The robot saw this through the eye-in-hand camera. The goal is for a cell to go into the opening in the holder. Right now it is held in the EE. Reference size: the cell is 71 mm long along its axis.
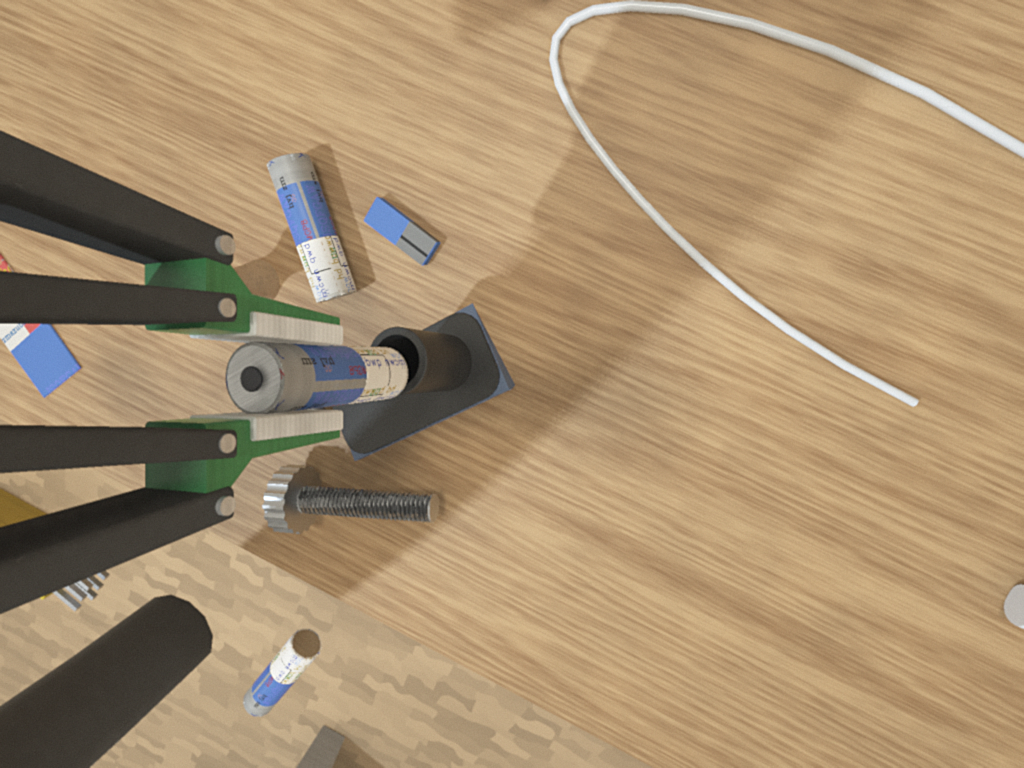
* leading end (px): [385, 373]
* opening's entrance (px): [396, 360]
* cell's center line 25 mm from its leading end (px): [348, 374]
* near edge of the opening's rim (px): [419, 360]
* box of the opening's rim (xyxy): [373, 334, 419, 386]
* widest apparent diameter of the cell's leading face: 51 px
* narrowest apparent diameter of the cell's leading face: 45 px
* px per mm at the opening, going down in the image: 2.3
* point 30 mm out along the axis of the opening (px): [354, 358]
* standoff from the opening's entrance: 13 mm
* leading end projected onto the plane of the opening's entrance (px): [401, 373]
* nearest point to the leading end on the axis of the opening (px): [379, 359]
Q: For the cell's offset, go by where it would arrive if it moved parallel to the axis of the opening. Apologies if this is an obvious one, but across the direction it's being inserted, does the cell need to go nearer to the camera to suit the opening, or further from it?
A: further
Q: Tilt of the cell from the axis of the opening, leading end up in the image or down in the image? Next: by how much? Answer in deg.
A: 1.3° up
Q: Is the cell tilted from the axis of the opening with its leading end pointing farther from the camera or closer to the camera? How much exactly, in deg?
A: 0.9° farther
